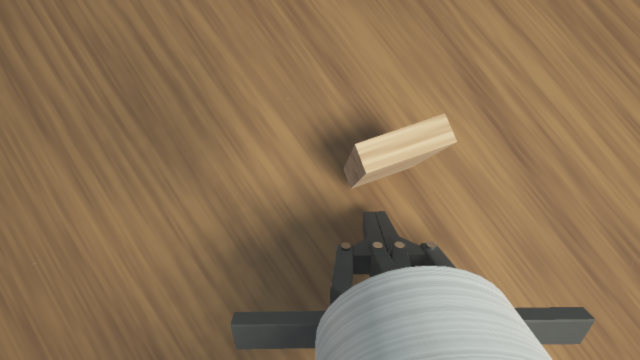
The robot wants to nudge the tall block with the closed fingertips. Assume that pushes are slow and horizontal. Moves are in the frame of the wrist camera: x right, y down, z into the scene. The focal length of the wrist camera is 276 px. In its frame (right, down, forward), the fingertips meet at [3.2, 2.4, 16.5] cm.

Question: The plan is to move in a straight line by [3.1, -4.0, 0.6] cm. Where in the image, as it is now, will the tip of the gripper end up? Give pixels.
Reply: [421, 154]

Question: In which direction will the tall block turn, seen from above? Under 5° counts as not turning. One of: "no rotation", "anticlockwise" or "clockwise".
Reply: anticlockwise
